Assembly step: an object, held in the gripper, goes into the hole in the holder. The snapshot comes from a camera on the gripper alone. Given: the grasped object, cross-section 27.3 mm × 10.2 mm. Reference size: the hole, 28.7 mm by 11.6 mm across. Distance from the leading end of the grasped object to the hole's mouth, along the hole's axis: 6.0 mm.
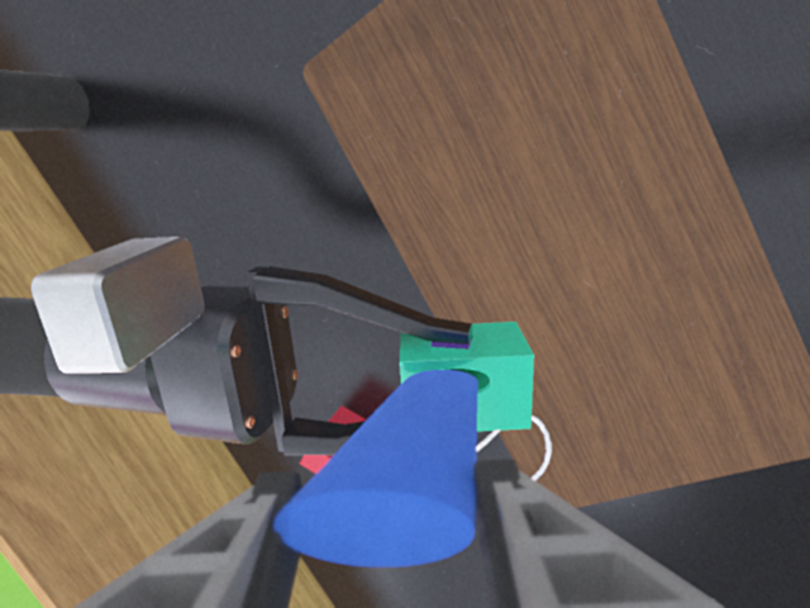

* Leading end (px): [440, 383]
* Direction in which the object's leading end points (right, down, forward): [0.15, -0.01, 0.99]
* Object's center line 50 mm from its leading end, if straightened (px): [452, 477]
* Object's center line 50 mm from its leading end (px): [425, 415]
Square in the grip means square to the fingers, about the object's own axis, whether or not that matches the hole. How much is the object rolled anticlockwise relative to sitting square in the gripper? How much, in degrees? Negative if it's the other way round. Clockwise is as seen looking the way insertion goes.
-1
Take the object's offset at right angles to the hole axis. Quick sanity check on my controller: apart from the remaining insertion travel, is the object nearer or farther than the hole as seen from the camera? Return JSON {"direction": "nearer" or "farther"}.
{"direction": "nearer"}
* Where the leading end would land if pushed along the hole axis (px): [439, 375]
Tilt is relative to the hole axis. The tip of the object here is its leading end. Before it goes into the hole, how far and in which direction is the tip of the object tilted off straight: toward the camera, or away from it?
22° away from the camera
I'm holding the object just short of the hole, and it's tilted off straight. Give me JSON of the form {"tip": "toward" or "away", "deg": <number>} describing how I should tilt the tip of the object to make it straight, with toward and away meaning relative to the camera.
{"tip": "toward", "deg": 22}
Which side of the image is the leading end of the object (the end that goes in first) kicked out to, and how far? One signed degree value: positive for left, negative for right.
-5°
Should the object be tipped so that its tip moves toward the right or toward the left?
Its tip should move toward the left.
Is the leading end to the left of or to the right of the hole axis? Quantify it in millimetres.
Left, 4.5 mm
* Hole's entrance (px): [452, 383]
